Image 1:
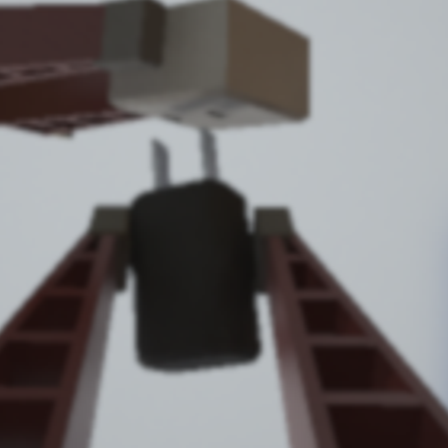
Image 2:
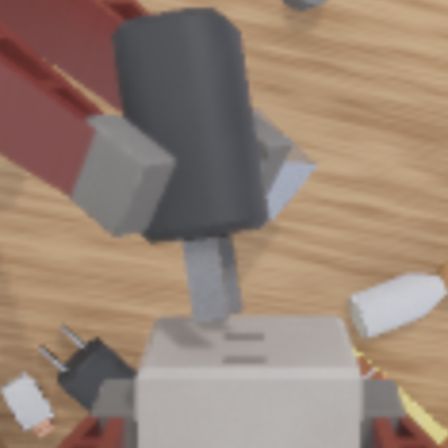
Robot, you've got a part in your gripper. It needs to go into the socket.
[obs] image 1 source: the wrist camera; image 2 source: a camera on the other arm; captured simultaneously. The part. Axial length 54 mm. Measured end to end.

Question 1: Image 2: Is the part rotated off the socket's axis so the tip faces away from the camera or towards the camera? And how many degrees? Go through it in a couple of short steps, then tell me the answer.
If it were straight, the part would be seen about 73° from end-on
It's seen about 86° from end-on
Its back end leans 86 - 73 = 13° away from the camera, so its tip points towards the camera
Answer: 13° towards

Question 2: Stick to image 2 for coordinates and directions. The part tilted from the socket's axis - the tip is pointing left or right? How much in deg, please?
8° right

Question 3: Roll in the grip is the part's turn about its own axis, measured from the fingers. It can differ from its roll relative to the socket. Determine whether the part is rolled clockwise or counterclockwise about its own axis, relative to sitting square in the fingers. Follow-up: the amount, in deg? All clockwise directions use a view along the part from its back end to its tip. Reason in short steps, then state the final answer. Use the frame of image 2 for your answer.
Across its tip, its midline runs from (203, 320) to (236, 316)
Square in the fingers, that would run from (206, 319) to (233, 317)
So it's rolled about 25° counterclockwise
Answer: 25° counterclockwise

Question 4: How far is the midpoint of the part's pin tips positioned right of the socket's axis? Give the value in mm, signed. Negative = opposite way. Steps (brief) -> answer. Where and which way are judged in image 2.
Tip at (220, 318), socket at (244, 348)
Gap along the axis ≈ 5.7 mm
Pushed straight in, it lands at (220, 348)
Its miss has a component of 24.6 px left
Scale that way ≈ 5.44 px/mm
Offset = 24.6 / 5.44 = 4.5 mm
Answer: -4.5

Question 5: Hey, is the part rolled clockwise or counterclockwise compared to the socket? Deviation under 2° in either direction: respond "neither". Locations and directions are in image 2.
clockwise
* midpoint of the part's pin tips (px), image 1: (183, 136)
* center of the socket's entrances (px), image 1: (194, 116)
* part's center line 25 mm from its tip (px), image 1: (190, 236)
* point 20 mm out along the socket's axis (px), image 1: (192, 197)
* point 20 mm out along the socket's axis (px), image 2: (244, 242)
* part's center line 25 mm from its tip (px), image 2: (200, 182)
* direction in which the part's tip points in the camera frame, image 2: [0.14, 0.99, 0.02]
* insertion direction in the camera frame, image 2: [0.00, 0.97, 0.25]
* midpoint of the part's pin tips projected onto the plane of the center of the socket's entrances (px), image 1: (183, 113)

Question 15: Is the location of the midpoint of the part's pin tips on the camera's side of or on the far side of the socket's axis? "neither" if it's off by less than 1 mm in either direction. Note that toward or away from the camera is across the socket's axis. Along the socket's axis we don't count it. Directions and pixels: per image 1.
camera's side
